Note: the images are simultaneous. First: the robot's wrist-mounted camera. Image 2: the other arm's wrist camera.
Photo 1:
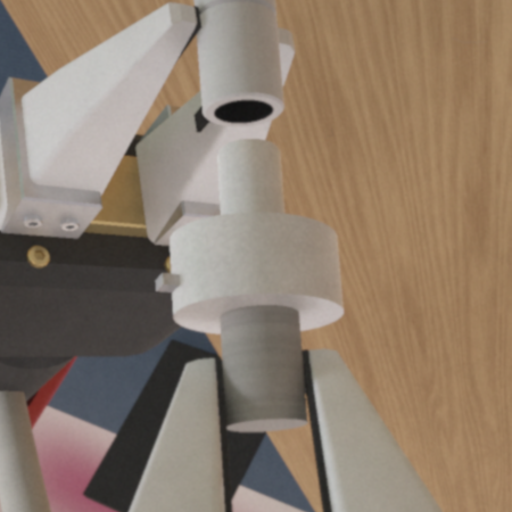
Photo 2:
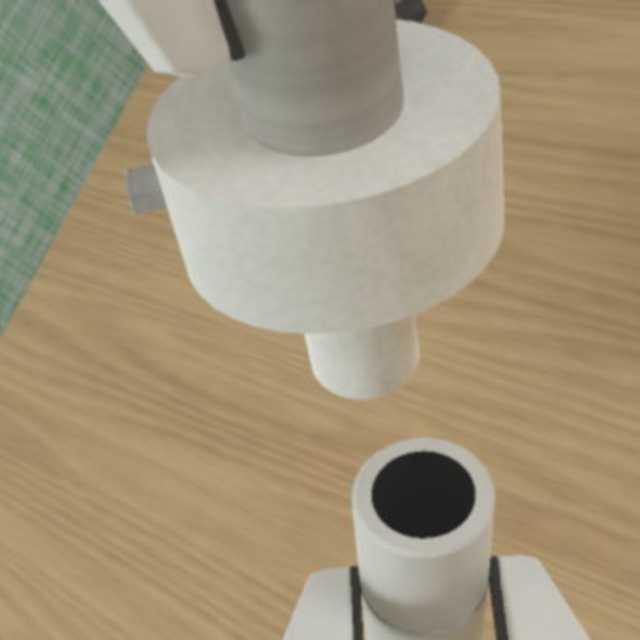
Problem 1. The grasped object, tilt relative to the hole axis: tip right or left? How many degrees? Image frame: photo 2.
right, 4°

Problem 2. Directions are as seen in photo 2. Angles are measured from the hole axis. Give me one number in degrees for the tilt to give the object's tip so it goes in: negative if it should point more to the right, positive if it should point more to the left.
+4°

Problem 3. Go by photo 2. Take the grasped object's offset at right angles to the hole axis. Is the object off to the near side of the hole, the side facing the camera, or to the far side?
far

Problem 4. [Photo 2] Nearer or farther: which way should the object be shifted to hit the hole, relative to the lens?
Nearer

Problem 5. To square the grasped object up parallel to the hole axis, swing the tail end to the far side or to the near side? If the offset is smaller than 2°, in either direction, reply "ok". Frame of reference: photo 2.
near side

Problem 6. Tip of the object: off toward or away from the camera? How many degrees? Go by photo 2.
Toward, 5°

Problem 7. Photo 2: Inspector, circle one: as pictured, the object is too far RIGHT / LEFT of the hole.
Left

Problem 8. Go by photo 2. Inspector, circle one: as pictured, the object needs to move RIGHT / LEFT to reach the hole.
Right

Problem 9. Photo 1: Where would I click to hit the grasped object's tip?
(248,152)

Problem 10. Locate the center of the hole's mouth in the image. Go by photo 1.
(243,111)

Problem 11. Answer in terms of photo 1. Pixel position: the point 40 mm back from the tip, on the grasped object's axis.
(264,393)

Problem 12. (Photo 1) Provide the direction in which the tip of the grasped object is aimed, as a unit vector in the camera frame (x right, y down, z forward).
[-0.07, -0.98, 0.19]

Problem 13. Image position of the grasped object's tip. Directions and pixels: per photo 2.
(366,361)

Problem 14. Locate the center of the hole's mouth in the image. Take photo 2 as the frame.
(423,493)

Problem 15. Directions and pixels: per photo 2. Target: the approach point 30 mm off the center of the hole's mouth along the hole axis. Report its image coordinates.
(421,283)

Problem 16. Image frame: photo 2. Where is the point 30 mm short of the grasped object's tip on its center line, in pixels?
(318,78)

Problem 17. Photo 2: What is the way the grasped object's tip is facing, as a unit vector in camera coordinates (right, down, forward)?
[0.08, 0.56, 0.82]

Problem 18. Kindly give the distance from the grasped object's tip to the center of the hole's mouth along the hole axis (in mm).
10.8 mm

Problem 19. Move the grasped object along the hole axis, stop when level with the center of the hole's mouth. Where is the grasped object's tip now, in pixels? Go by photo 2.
(371,428)

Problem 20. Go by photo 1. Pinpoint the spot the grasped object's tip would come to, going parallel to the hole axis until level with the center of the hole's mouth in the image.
(243,88)
